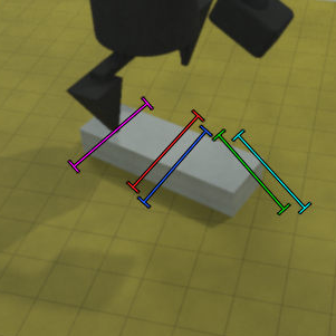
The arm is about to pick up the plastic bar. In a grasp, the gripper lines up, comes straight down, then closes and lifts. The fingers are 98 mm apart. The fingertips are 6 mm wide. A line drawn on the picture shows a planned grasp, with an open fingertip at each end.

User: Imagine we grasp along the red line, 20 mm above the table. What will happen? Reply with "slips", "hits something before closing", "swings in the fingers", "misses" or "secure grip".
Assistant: secure grip
